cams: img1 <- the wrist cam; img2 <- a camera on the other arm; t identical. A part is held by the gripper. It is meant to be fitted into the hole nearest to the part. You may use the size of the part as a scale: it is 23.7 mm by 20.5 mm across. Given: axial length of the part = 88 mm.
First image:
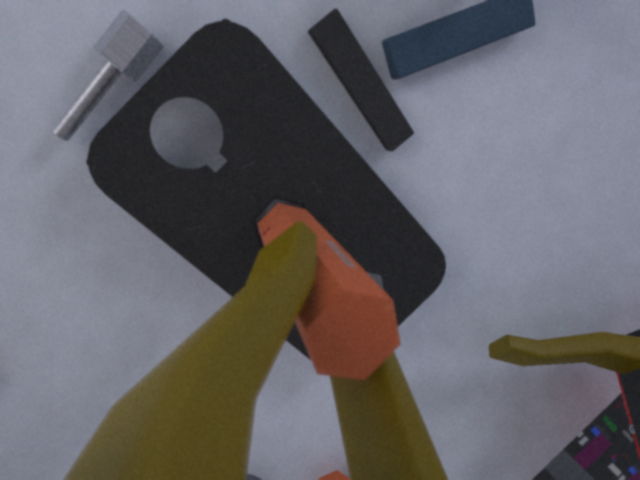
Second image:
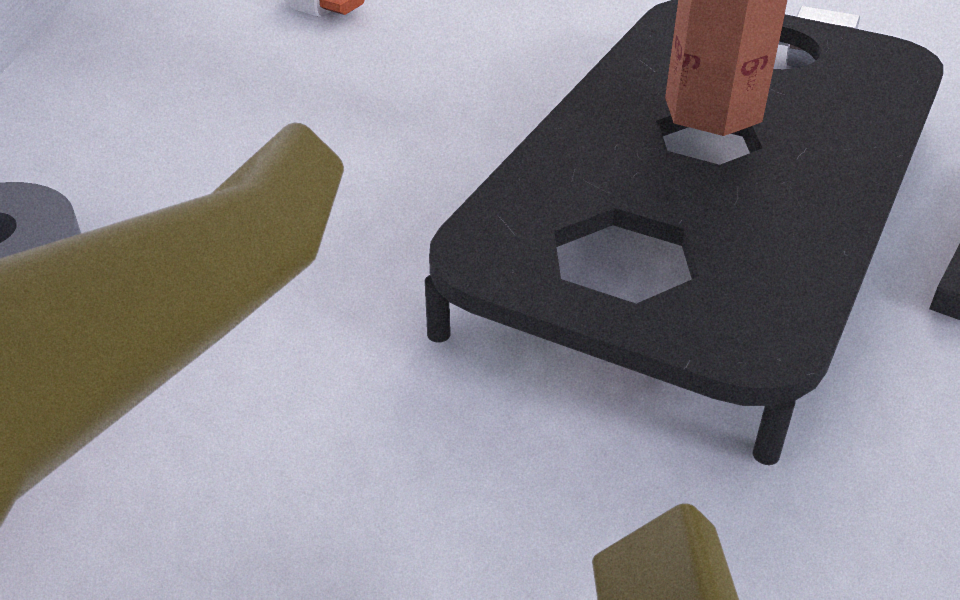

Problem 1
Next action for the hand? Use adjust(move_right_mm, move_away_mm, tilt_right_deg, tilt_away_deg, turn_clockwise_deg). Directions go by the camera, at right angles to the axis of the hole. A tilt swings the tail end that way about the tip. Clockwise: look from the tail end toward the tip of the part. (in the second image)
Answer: adjust(-0.2, -0.2, 0, 0, 0)
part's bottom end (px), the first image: (285, 229)
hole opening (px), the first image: (283, 226)
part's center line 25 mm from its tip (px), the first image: (297, 248)
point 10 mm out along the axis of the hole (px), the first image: (287, 232)
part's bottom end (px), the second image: (712, 109)
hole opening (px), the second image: (708, 134)
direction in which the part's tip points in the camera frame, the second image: [0.00, 0.76, 0.65]
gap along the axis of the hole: 7 mm
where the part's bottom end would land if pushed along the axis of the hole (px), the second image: (708, 134)
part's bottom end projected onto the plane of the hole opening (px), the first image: (282, 225)
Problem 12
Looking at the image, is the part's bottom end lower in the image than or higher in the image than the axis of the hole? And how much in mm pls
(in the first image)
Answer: 0 mm
